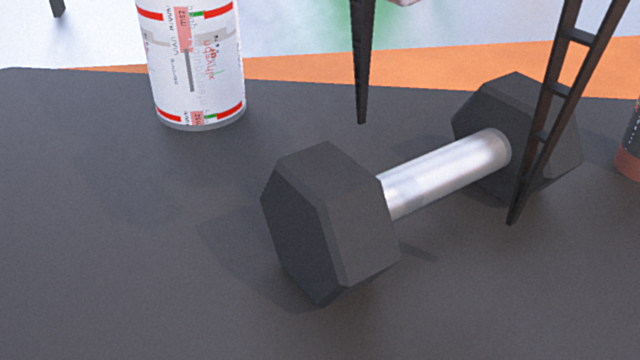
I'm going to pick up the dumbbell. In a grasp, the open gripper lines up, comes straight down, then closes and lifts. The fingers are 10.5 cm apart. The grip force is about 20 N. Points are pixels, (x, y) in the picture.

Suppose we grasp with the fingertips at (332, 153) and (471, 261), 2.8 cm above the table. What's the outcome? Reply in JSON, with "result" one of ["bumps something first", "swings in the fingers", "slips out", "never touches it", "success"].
{"result": "swings in the fingers"}
